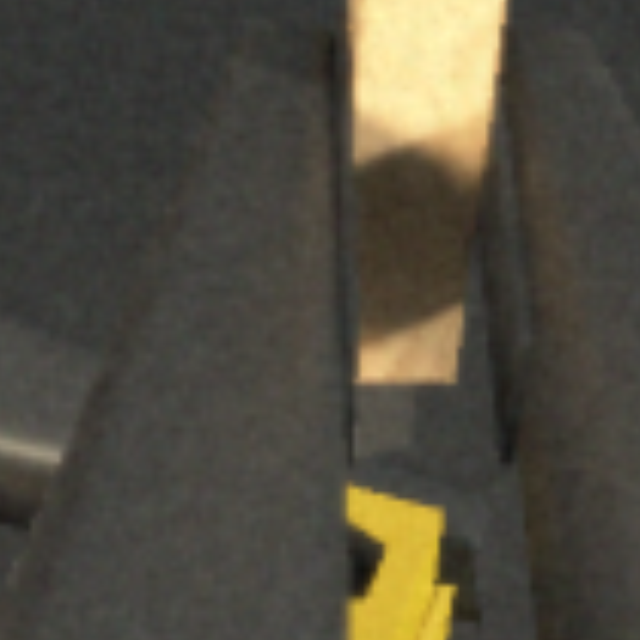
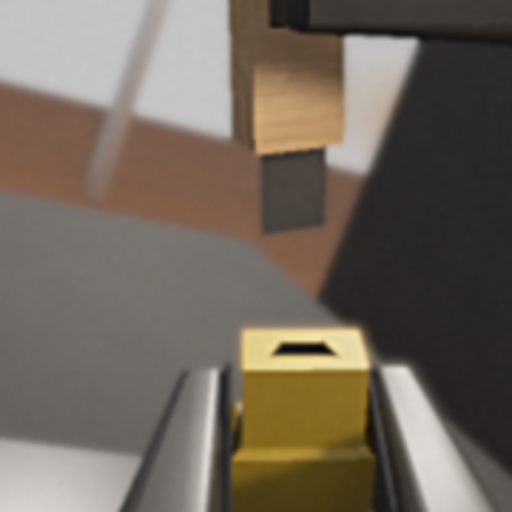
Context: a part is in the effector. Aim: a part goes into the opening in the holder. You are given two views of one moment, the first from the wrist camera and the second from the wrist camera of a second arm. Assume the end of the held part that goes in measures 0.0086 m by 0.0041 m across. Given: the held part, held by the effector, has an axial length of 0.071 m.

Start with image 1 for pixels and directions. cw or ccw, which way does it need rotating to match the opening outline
cw
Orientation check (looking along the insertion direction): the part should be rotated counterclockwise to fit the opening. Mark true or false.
False
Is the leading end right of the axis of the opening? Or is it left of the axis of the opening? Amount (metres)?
0.0014 m right
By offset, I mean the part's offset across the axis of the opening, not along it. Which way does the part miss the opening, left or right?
right
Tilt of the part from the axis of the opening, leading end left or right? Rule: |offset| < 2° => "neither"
neither
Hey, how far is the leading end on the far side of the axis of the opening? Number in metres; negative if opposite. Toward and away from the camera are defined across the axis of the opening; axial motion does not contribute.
0.0021
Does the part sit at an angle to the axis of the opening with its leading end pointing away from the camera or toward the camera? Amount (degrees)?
1° toward
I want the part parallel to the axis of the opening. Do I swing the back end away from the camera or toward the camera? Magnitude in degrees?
1° toward
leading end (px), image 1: (380, 419)
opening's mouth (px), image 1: (350, 564)
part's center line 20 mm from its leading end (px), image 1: (400, 233)
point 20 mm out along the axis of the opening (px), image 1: (362, 411)
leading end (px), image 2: (287, 226)
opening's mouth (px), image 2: (303, 348)
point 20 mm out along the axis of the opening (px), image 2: (308, 202)
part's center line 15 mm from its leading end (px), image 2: (286, 106)
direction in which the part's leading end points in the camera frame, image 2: [0.02, 0.96, 0.28]
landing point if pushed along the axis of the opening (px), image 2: (284, 346)
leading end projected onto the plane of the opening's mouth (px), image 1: (369, 545)
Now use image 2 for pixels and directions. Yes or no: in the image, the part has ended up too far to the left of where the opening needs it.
Yes
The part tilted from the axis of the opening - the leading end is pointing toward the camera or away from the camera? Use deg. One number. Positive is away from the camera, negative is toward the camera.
0
